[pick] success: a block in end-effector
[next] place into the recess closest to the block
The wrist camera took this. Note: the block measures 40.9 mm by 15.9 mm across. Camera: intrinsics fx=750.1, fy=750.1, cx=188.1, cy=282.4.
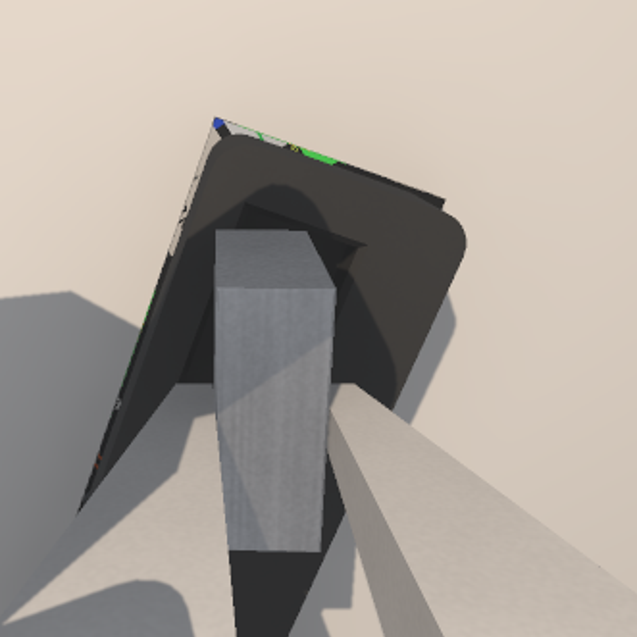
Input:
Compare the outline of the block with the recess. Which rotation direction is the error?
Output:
Counterclockwise
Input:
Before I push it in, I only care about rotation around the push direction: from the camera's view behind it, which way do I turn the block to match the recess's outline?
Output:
Clockwise
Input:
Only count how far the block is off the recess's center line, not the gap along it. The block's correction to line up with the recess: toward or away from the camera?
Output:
Away
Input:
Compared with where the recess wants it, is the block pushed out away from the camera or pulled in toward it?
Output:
Pulled in
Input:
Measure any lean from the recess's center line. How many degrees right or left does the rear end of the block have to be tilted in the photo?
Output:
2° right.
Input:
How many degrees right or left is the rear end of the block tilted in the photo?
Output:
2° left.
